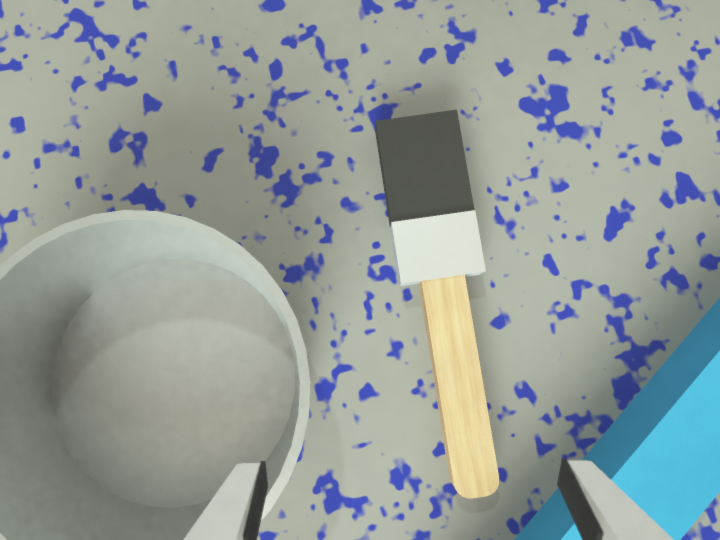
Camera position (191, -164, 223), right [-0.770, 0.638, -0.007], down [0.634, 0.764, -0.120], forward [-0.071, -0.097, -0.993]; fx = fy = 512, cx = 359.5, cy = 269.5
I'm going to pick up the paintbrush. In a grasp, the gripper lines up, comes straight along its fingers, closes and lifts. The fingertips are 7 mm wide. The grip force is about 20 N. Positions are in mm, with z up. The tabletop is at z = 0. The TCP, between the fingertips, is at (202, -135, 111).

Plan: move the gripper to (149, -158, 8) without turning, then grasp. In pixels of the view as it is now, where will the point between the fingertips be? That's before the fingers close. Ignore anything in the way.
(451, 277)

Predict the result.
It's held firmly, and lifts cleanly.

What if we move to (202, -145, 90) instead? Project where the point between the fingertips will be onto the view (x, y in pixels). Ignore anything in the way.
(380, 419)
